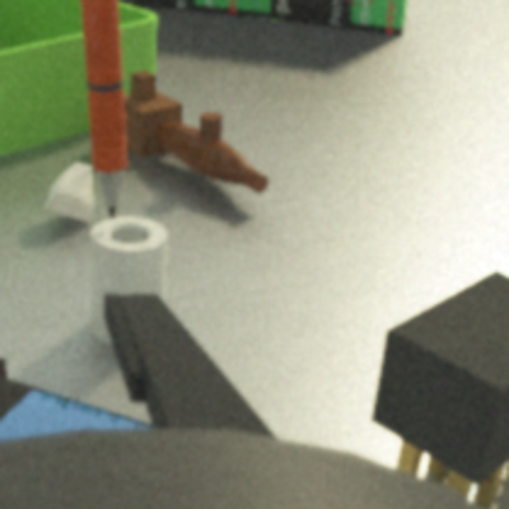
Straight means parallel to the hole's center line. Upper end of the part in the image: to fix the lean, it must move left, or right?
right
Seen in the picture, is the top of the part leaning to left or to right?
left
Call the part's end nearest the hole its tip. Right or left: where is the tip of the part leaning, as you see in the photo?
right
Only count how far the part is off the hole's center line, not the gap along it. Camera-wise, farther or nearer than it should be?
Farther
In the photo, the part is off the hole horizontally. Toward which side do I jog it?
The right side
